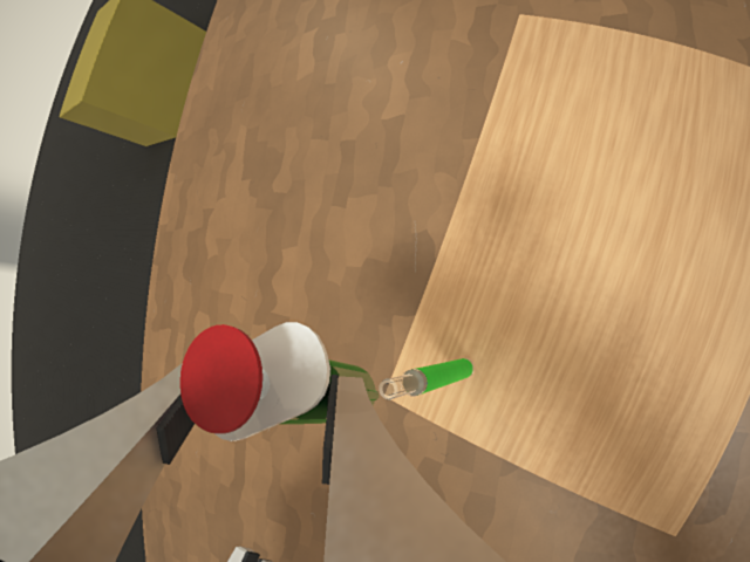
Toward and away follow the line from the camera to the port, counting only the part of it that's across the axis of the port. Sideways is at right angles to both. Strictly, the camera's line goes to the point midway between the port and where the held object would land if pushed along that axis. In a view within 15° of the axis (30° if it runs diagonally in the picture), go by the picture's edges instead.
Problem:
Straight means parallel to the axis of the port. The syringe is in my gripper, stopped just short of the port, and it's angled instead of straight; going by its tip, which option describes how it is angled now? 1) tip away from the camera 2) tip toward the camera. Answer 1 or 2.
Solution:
1
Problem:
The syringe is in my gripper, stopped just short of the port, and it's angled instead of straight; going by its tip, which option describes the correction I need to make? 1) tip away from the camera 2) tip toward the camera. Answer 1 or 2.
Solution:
2
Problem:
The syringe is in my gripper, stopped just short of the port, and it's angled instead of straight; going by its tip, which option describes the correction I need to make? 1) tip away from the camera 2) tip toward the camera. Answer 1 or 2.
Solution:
2
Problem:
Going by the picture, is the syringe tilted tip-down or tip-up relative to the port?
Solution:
tip-down
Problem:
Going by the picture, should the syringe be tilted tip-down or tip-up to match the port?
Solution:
tip-up
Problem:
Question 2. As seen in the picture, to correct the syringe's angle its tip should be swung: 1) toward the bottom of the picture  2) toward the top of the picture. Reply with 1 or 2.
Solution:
2
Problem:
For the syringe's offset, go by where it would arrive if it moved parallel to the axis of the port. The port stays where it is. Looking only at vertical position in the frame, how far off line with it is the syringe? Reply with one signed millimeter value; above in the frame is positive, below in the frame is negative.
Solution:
-1.0 mm
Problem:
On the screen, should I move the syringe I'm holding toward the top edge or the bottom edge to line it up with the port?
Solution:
top
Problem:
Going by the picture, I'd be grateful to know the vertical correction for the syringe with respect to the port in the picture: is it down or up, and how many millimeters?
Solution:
Up, 1.0 mm
